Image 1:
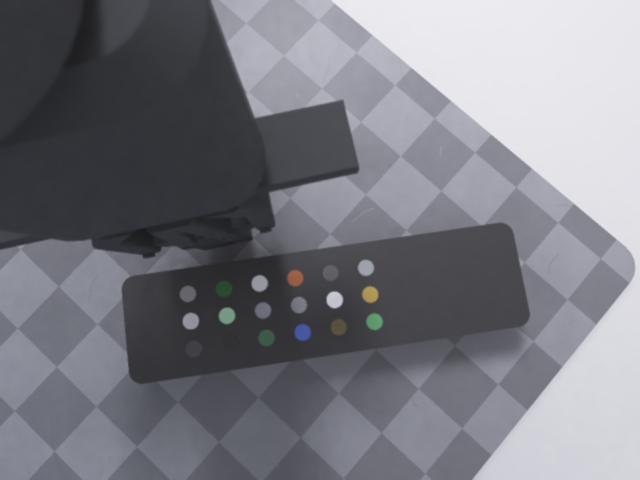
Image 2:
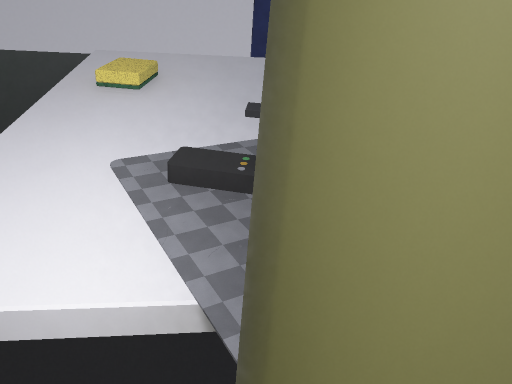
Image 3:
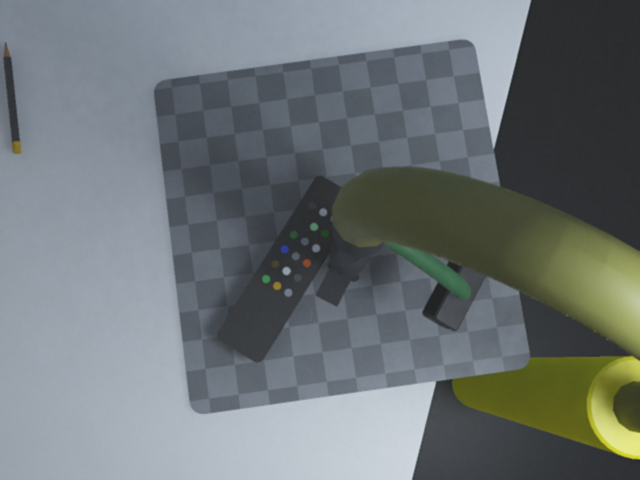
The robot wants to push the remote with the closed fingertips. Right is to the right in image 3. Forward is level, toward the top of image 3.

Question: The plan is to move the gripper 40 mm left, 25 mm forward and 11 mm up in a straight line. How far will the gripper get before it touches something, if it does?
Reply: About 9 mm
